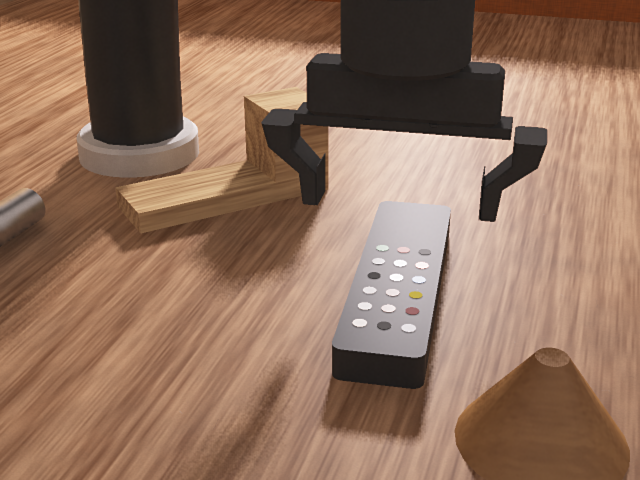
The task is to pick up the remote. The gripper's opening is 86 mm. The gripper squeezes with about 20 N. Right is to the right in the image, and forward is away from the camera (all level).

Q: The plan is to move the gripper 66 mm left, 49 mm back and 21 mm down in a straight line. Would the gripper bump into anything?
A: No
